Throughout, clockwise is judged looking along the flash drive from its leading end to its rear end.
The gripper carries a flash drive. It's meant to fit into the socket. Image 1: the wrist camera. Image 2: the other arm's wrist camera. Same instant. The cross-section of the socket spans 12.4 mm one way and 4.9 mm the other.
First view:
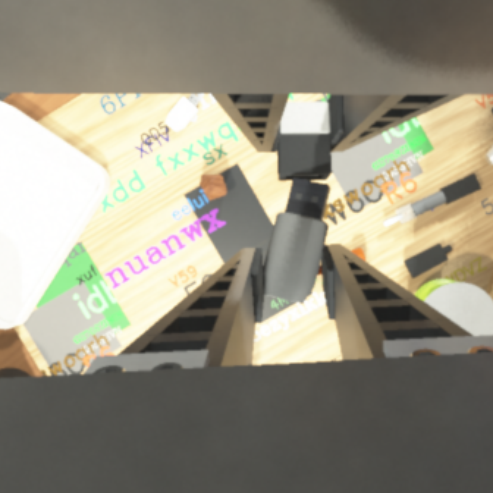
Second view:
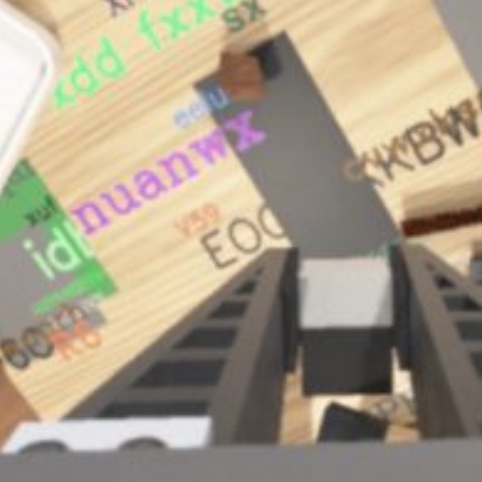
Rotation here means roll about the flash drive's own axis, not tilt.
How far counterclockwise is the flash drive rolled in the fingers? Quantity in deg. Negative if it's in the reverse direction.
-12
